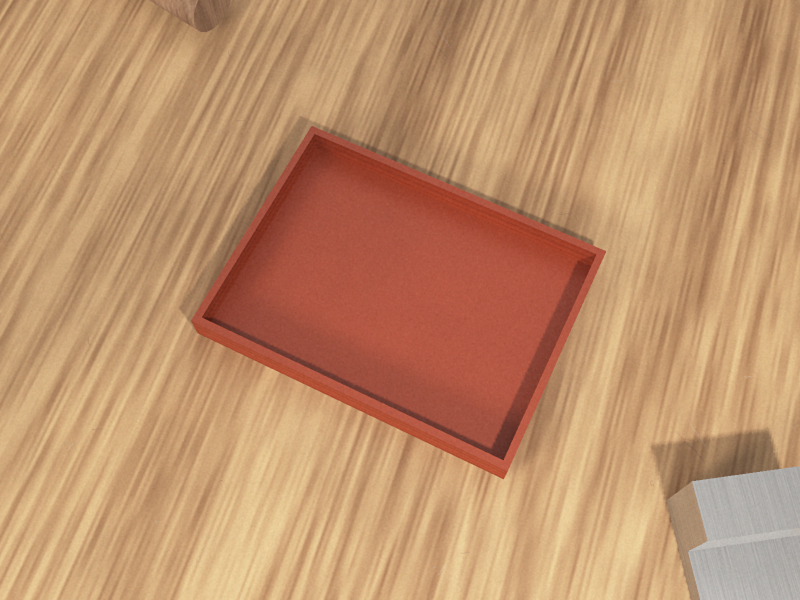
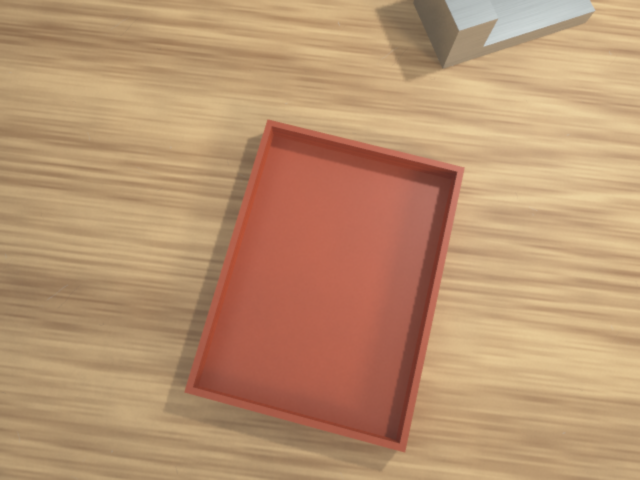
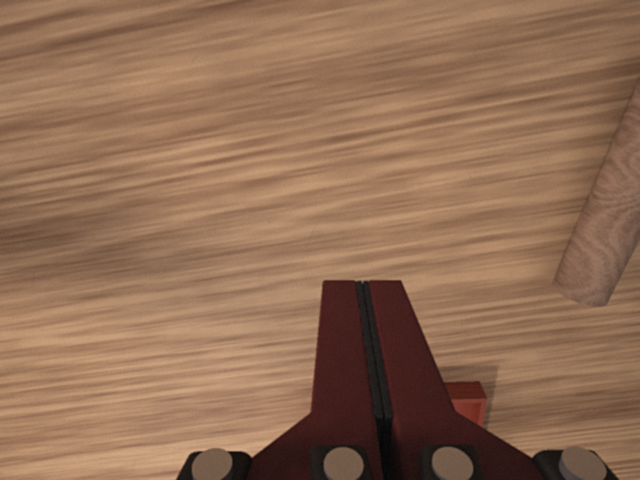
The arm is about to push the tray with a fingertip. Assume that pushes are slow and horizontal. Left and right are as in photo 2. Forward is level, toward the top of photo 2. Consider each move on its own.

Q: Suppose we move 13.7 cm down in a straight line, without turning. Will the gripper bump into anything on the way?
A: No

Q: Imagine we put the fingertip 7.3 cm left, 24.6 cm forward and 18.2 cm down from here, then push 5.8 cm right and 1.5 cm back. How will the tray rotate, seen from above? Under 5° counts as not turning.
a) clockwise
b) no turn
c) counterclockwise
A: c

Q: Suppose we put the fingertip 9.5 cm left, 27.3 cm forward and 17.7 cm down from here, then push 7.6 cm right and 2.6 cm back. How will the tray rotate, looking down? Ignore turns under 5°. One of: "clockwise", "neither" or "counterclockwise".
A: counterclockwise

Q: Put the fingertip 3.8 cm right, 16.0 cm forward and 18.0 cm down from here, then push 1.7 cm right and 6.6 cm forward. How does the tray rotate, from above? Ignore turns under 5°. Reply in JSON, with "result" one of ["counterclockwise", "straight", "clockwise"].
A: {"result": "counterclockwise"}

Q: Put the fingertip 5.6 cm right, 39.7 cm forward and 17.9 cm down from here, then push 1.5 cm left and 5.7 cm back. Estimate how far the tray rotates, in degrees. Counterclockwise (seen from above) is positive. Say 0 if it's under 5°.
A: 0

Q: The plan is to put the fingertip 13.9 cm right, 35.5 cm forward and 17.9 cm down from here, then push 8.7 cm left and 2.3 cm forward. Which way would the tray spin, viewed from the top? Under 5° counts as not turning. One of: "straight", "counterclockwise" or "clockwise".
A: counterclockwise

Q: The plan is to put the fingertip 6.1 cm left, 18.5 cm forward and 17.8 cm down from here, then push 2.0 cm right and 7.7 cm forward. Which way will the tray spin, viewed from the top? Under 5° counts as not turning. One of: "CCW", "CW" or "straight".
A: CW

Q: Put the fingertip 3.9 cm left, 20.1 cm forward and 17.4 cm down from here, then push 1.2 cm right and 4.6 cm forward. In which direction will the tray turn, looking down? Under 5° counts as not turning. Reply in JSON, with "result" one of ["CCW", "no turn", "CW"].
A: {"result": "CW"}

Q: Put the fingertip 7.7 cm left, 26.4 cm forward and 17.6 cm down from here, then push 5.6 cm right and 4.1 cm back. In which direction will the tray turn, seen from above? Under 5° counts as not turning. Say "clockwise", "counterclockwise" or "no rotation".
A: counterclockwise

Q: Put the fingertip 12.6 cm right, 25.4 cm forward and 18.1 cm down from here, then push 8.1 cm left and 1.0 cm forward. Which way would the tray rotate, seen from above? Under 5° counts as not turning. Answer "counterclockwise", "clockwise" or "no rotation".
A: clockwise

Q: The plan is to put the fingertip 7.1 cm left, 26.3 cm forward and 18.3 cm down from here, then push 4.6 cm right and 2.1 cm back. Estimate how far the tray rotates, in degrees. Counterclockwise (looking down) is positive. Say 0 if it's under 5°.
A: 15
